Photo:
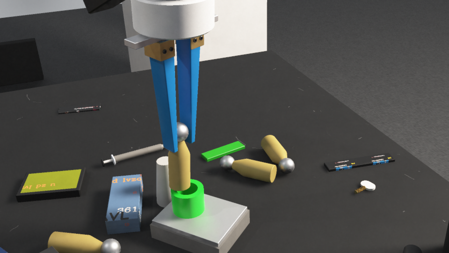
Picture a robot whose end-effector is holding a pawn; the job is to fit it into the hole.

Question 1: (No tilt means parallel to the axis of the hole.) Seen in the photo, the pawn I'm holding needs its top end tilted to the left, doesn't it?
Yes
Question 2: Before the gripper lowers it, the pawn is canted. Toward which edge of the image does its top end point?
Right
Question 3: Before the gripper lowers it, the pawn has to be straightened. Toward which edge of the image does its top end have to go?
Left
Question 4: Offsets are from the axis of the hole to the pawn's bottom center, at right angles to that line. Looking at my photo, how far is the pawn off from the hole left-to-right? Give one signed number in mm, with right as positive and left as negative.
-7 mm
